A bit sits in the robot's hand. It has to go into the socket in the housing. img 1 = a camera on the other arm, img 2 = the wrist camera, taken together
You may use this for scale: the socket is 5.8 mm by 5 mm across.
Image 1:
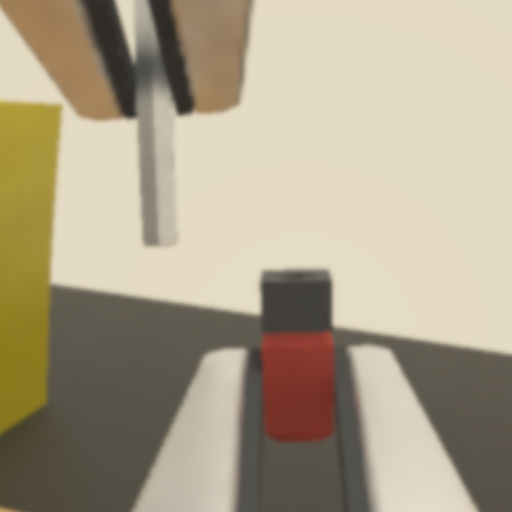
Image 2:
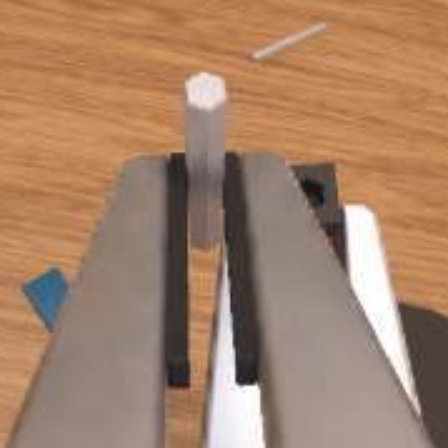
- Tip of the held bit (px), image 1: (160, 245)
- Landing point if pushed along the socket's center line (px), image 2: (204, 249)

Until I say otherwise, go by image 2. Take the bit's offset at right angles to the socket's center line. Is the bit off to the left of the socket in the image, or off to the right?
It's off to the left.

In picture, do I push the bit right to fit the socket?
Yes
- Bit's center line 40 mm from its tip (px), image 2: (204, 121)
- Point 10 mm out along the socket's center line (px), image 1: (294, 204)
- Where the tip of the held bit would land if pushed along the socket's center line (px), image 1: (162, 288)
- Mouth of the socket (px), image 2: (308, 193)

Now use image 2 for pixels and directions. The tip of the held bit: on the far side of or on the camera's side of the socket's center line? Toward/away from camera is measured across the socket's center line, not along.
Camera's side
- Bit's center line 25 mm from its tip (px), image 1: (153, 56)
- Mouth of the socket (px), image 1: (295, 274)
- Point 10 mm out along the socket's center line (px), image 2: (315, 169)
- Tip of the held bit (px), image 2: (204, 237)

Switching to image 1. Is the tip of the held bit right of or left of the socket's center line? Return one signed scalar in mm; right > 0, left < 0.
-18.4

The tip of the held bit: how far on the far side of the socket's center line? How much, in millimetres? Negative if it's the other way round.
-7.3
